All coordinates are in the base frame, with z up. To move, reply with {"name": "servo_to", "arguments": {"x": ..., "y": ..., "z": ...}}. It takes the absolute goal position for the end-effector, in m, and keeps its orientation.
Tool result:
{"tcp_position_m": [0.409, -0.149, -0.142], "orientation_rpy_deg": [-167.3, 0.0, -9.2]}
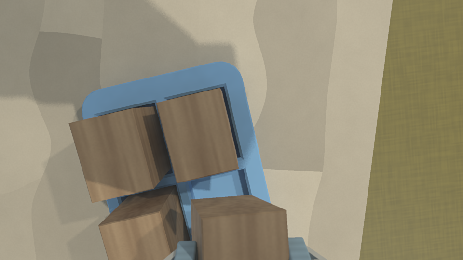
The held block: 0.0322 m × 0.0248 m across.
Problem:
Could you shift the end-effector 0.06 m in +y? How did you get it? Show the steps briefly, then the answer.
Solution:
Now at [0.409, -0.149, -0.142]
Move by [0.000, 0.060, 0.000]
x: 0.409 + 0.000 = 0.409
y: -0.149 + 0.060 = -0.089
z: -0.142 + 0.000 = -0.142
Answer: {"name": "servo_to", "arguments": {"x": 0.409, "y": -0.089, "z": -0.142}}
